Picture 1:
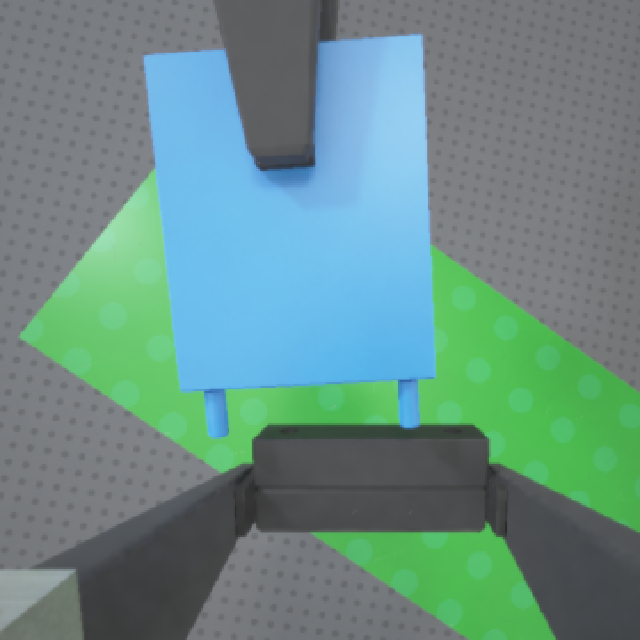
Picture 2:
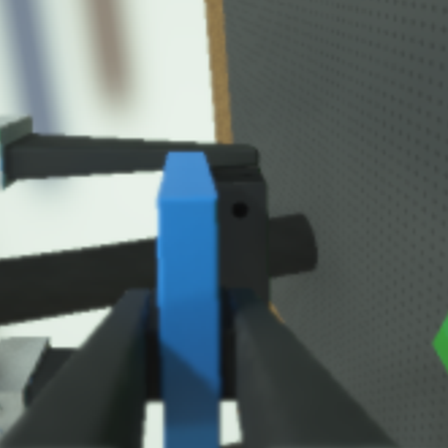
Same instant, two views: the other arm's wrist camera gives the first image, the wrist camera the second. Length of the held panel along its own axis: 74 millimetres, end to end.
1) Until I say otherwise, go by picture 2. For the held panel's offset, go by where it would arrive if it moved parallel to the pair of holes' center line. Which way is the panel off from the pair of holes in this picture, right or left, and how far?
Left, 13.6 mm
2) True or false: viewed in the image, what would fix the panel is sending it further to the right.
True
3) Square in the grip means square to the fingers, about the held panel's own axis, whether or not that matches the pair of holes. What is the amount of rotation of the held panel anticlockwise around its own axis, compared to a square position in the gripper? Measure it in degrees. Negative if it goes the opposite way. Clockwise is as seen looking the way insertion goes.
0
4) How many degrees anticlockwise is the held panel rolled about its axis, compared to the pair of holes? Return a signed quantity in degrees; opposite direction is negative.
-1
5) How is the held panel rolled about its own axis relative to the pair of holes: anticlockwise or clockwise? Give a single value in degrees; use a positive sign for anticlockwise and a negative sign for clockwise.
-1
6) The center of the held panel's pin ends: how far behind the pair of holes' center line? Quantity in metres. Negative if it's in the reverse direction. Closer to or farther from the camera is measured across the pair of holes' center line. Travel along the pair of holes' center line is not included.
-0.0127
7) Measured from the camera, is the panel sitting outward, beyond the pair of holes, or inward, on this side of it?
Inward
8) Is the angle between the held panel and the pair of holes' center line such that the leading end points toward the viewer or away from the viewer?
Away
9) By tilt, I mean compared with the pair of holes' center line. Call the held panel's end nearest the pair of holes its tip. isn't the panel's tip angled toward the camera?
no
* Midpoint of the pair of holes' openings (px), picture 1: [371, 431]
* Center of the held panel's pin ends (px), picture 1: [313, 431]
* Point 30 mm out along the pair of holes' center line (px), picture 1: [371, 309]
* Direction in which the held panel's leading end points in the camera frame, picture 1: [0.06, 0.99, 0.11]
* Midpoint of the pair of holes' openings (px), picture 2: [242, 284]
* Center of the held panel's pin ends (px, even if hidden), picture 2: [188, 246]
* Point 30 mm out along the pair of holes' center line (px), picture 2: [251, 334]
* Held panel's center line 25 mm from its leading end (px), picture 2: [188, 274]
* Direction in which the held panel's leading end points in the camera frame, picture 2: [0.02, -0.11, 0.99]
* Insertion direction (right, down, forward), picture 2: [0.04, -0.16, 0.99]
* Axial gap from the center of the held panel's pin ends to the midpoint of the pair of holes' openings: 0.0035 m
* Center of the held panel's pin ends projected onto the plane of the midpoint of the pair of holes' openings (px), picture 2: [188, 242]
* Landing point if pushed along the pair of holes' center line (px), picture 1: [314, 447]
